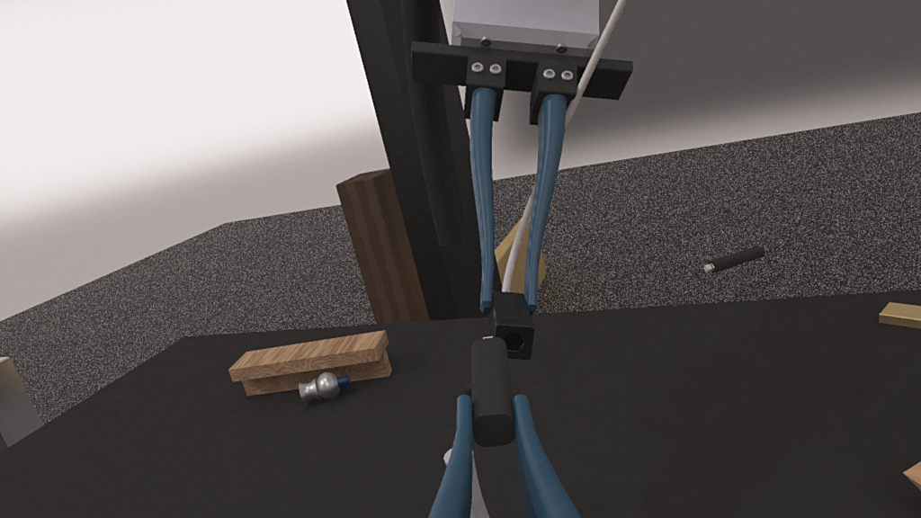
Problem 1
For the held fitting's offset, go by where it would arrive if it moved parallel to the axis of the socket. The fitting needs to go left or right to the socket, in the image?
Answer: Right
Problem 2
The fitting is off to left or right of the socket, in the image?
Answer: Left
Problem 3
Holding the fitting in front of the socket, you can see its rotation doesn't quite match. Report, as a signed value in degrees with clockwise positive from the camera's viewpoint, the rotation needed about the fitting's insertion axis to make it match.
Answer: +13.0 degrees
